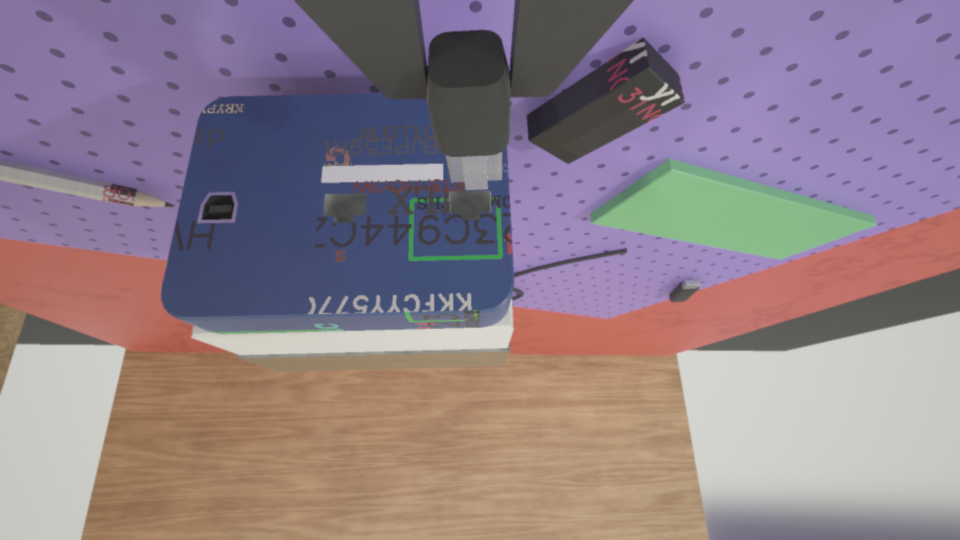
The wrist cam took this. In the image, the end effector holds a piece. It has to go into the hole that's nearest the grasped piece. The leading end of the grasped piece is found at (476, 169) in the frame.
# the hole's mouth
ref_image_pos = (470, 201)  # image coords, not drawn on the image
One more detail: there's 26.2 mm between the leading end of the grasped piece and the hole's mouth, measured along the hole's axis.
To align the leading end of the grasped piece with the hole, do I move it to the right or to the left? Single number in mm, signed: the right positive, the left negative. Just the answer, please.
-1.7

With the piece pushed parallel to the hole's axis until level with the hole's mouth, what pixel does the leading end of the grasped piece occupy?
(476, 219)

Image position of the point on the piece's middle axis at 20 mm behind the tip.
(470, 111)

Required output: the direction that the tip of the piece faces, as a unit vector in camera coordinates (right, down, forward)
[0.04, 0.35, 0.94]

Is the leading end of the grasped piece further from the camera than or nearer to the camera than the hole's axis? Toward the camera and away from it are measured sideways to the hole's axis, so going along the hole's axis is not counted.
nearer

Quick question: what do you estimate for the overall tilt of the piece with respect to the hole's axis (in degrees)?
3
